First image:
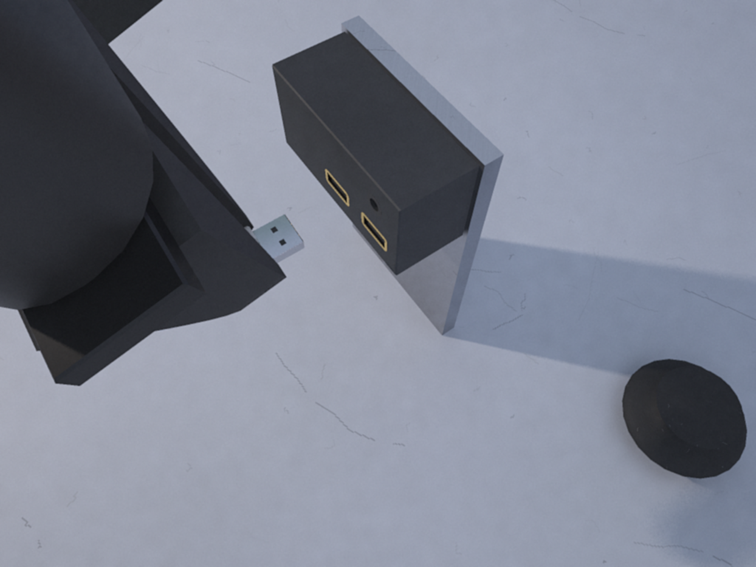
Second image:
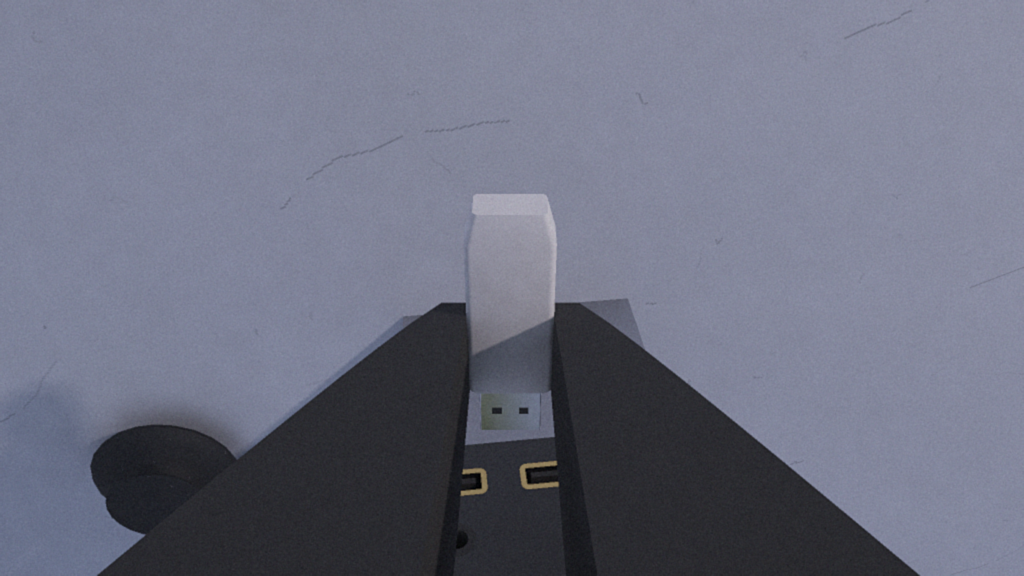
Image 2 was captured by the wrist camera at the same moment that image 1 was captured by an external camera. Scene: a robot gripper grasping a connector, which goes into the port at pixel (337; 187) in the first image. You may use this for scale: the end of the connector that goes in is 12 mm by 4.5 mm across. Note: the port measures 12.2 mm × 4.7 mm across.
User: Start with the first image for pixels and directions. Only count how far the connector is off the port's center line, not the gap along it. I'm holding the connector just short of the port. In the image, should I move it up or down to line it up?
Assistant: up
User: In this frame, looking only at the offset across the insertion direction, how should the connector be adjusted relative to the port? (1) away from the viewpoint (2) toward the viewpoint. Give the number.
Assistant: 1
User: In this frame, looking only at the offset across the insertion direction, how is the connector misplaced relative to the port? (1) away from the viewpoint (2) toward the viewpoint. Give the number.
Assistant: 2
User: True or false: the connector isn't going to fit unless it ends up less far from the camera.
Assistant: False
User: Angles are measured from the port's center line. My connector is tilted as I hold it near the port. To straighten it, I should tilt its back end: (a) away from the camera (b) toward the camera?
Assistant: b
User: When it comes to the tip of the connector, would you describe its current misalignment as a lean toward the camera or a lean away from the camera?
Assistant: Toward
